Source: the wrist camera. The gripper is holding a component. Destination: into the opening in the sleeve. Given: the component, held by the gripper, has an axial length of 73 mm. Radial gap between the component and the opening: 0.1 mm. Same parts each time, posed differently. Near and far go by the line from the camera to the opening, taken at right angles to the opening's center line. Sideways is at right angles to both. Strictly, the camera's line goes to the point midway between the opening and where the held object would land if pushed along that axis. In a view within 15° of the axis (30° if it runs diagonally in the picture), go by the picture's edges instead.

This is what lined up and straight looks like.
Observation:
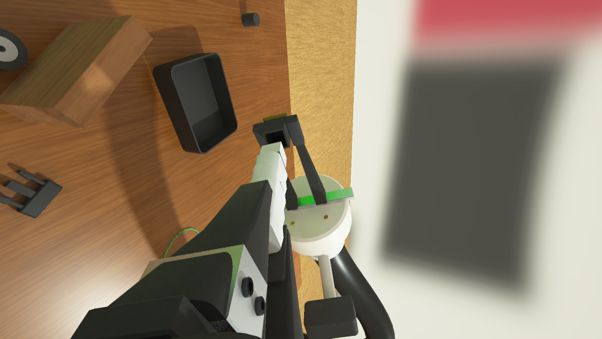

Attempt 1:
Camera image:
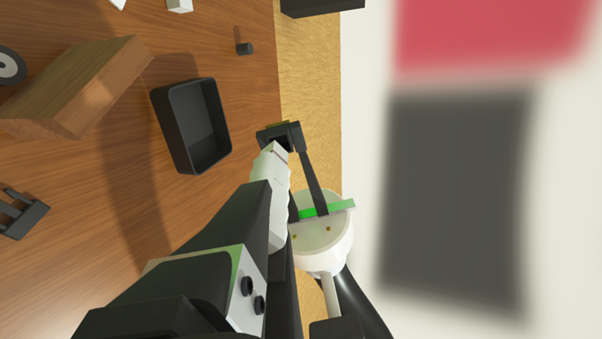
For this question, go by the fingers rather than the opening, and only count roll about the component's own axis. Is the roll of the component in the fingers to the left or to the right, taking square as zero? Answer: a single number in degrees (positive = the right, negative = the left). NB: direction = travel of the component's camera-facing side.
-26
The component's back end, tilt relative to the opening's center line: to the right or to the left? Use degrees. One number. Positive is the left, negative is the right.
2
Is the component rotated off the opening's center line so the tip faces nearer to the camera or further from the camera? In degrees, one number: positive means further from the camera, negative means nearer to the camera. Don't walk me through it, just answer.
-7
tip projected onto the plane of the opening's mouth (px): (275, 143)

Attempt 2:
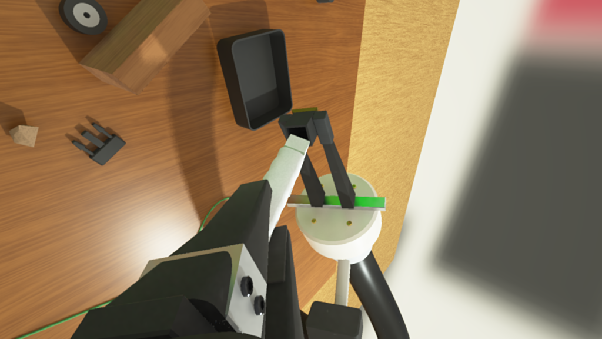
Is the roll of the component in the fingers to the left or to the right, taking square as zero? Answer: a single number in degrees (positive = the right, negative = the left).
30
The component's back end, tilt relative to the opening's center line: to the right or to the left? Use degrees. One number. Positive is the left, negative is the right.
-1
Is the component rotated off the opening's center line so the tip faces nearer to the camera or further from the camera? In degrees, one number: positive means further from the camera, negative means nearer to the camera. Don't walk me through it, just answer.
-2
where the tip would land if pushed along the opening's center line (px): (301, 139)

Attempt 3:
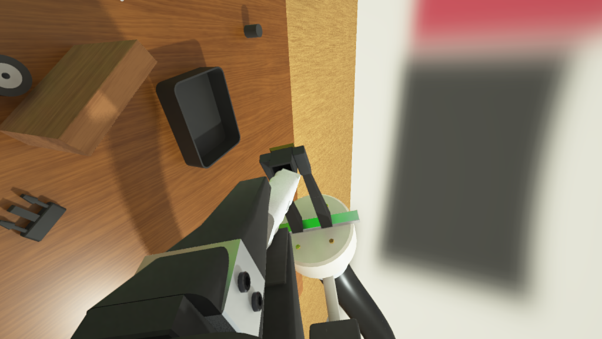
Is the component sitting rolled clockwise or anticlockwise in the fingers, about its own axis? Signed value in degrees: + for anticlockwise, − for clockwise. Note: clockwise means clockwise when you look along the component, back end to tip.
-29
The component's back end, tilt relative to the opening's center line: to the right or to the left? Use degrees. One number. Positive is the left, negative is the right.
11
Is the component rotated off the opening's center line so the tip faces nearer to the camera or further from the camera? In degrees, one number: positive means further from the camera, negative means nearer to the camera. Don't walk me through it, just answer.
19
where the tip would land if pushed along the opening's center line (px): (289, 175)

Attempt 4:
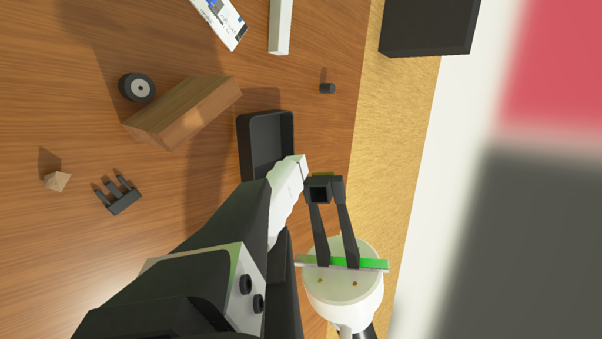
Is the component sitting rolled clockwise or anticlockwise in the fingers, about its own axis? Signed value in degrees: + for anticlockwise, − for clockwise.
2
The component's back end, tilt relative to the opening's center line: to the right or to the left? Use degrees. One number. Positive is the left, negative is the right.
-1
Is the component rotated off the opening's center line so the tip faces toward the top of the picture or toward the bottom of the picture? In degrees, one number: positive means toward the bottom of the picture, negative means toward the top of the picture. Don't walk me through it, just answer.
-5
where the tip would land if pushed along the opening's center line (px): (305, 154)

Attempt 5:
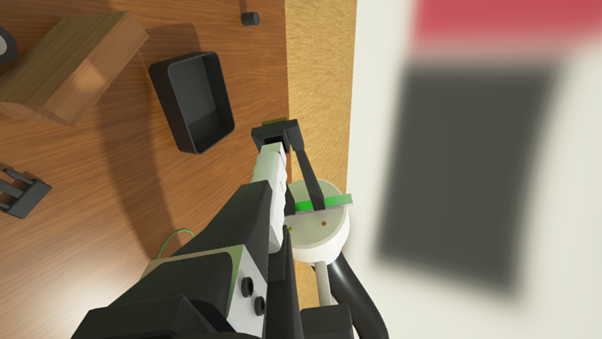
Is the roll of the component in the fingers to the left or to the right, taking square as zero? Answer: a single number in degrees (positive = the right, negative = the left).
1
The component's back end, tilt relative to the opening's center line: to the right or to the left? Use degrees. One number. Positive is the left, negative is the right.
0
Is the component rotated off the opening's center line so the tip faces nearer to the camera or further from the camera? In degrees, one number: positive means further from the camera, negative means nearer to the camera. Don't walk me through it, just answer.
0
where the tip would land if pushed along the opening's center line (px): (275, 145)

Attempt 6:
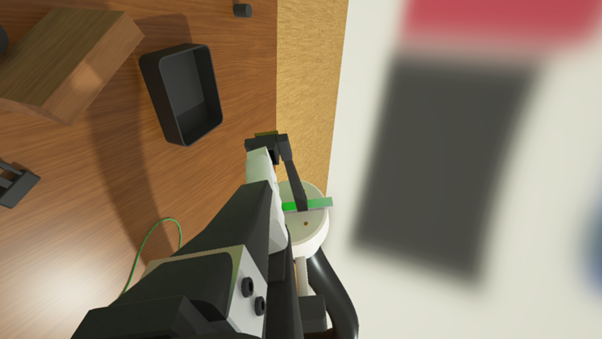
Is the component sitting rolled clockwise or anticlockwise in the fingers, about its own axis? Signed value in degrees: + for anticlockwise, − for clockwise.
0
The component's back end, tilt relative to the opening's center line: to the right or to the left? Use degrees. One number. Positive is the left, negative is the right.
-7
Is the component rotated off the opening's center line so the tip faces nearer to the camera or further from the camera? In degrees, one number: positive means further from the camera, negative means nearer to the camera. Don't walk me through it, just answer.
8
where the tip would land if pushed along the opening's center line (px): (262, 141)

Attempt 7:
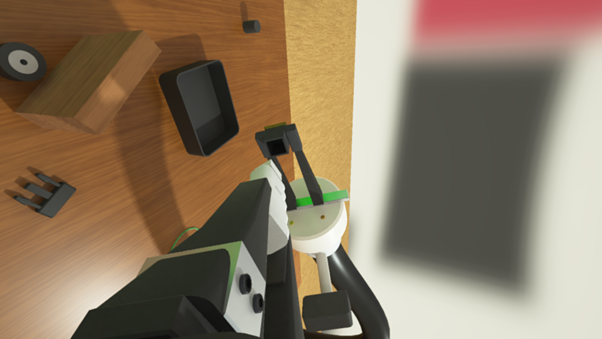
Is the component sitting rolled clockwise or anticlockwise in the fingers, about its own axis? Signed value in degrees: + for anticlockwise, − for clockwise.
15
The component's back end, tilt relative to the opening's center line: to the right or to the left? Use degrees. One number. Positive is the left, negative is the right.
-3
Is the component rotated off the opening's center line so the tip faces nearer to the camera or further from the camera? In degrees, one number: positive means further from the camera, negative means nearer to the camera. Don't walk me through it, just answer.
14
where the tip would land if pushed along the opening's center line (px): (272, 148)
